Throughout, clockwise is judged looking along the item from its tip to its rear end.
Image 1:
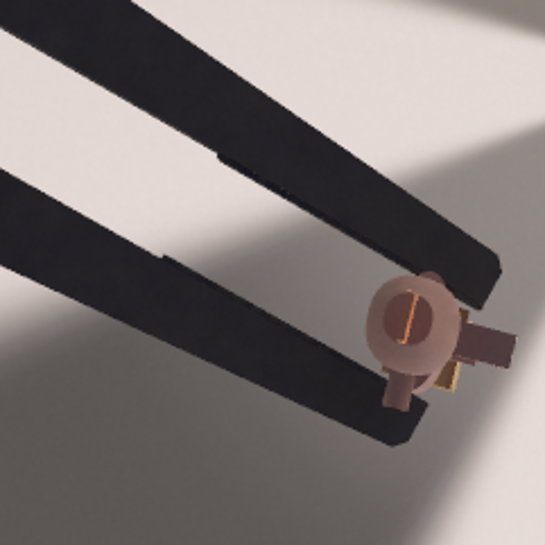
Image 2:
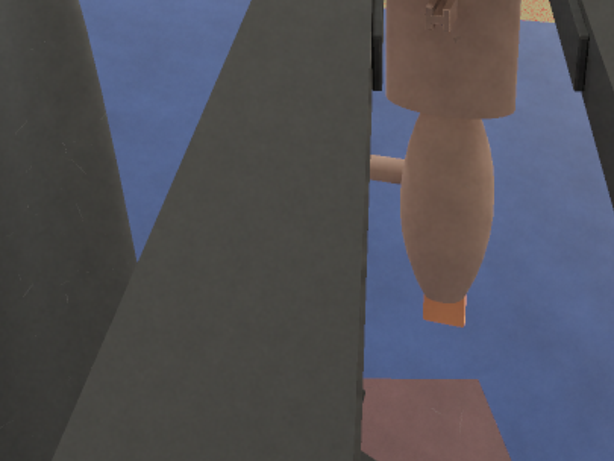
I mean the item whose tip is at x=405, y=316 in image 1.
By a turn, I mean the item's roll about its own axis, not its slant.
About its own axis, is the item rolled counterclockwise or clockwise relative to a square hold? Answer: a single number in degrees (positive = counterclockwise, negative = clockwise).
+15.0
